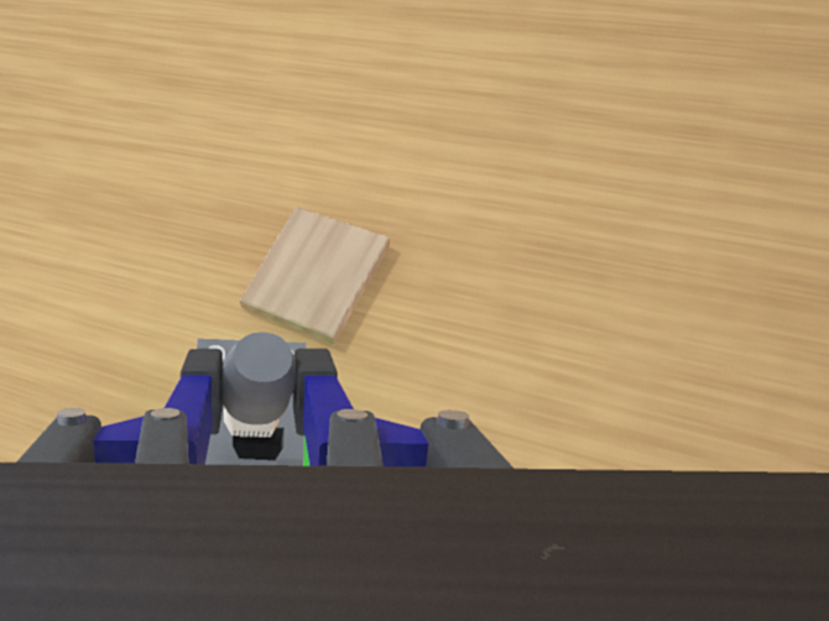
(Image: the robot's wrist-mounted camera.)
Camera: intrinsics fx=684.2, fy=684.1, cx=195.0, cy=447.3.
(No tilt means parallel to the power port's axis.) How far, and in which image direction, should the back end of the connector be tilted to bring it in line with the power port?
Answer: 2.4° to the left
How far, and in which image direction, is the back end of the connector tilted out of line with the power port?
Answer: 2.4° to the right
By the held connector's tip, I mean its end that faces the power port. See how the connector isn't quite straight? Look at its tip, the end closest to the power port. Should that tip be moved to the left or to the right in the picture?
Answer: Right
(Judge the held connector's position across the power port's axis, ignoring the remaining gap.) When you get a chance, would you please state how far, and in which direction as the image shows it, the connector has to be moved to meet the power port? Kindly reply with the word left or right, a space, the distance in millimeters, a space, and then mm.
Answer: right 2.3 mm
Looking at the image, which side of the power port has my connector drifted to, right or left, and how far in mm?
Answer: Left, 2.3 mm
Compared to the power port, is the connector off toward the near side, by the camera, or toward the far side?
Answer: Toward the far side, 1.5 mm.
